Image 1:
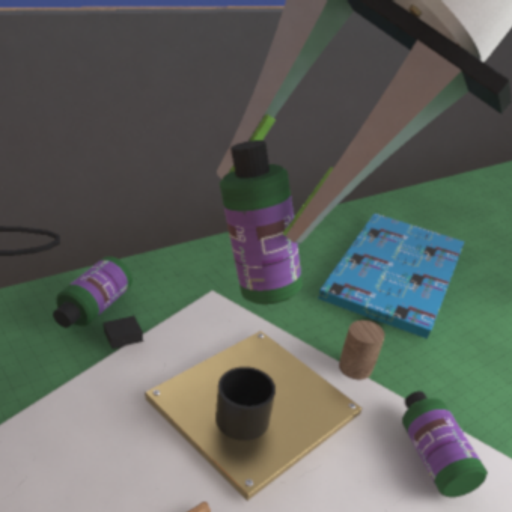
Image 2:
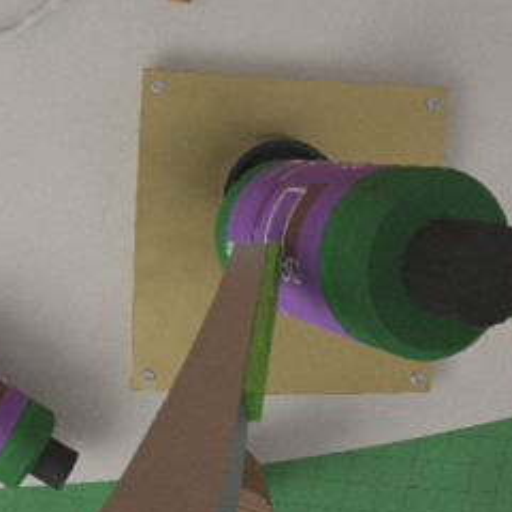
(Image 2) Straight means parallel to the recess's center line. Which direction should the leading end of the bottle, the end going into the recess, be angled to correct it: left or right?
right

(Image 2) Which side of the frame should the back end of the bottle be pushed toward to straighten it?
Left

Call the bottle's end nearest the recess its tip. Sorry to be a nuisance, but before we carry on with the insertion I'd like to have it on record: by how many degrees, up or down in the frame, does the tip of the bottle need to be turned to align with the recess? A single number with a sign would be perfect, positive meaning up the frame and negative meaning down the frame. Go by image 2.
+4°

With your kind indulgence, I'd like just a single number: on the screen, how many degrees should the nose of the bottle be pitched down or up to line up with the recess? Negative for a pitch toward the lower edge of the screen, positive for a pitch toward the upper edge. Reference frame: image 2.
+4°

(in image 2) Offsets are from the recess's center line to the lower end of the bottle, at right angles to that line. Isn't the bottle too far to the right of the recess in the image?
No

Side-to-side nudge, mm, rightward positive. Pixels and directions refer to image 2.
11 mm

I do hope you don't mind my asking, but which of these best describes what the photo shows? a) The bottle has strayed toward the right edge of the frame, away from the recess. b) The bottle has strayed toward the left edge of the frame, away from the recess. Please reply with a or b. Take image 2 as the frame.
b

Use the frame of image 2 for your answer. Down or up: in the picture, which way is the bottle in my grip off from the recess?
up

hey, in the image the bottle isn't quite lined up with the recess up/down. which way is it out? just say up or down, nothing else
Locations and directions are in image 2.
up

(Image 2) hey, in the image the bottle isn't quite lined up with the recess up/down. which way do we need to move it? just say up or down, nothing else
down
